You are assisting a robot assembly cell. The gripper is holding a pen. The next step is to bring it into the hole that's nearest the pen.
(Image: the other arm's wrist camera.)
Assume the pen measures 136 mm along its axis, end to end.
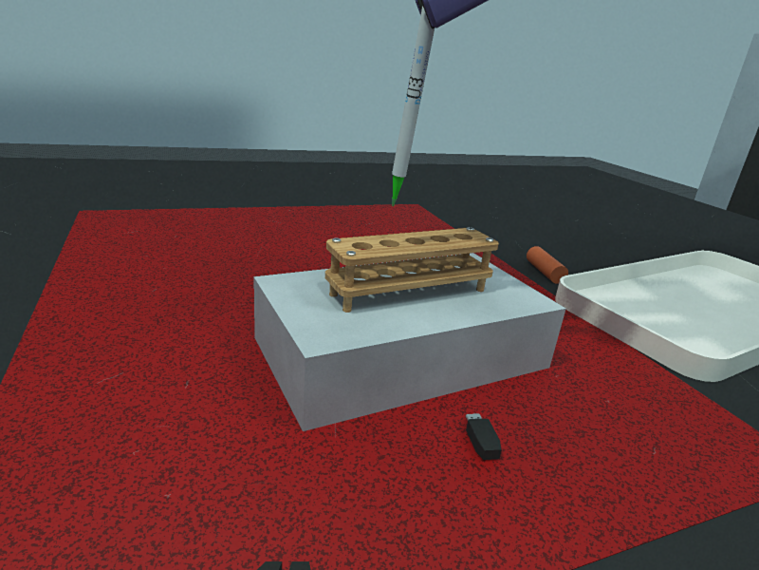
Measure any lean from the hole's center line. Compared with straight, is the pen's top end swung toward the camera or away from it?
The top end is swung toward the camera.
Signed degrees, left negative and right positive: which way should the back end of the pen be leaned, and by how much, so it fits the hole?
-4.5°
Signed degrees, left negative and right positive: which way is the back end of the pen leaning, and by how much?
+4.5°
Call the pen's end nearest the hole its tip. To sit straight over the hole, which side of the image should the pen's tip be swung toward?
Right
